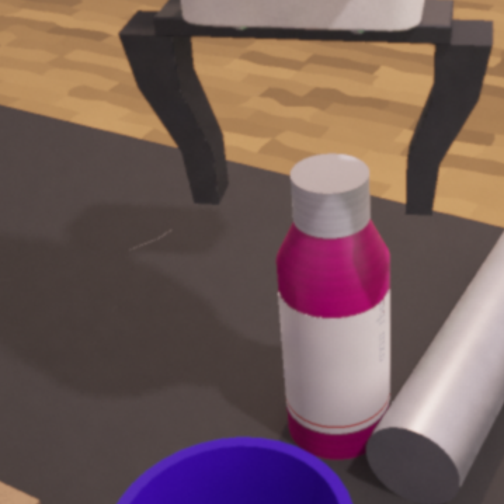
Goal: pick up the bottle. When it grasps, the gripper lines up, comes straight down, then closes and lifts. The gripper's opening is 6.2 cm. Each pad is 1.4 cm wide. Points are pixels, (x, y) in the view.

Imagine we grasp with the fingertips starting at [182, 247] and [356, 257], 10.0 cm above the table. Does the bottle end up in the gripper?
No
